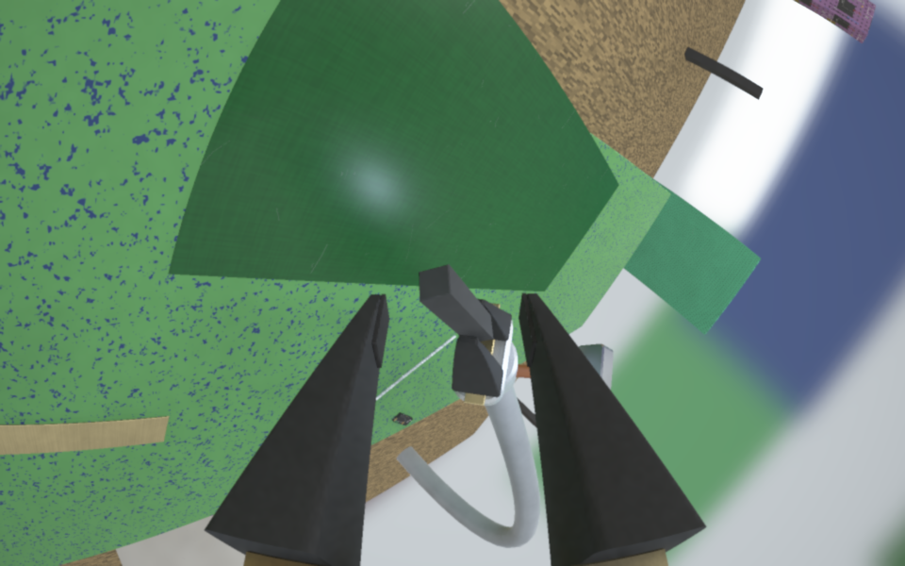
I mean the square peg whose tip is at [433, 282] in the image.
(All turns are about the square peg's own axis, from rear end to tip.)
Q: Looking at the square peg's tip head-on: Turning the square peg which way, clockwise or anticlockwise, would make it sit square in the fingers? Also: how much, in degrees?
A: Clockwise, 16 degrees

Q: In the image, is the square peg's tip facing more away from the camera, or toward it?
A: Toward
